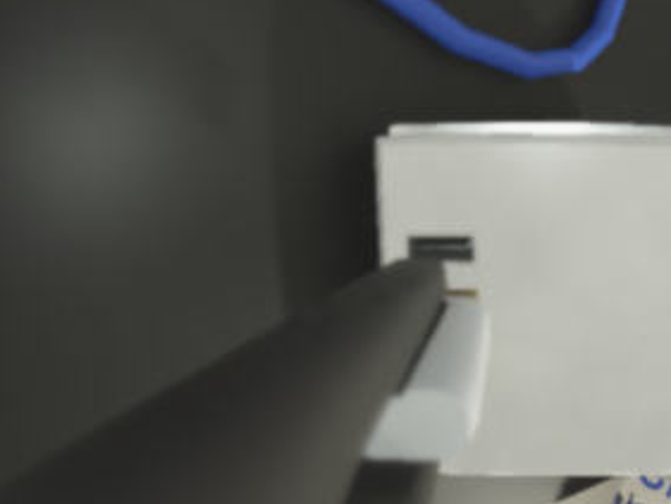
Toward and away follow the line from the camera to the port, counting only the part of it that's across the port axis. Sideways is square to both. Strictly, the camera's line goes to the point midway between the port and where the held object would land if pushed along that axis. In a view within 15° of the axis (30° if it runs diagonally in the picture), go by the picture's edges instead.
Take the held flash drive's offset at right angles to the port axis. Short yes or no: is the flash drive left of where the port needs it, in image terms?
No

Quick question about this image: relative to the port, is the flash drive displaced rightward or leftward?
It's displaced rightward.

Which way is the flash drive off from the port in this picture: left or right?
right

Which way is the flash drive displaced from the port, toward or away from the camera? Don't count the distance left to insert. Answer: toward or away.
away

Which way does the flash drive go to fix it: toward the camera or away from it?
Toward the camera, 5.9 mm.

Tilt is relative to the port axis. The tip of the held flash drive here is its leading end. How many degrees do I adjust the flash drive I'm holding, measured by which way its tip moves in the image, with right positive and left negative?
2°

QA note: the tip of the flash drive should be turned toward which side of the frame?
Right
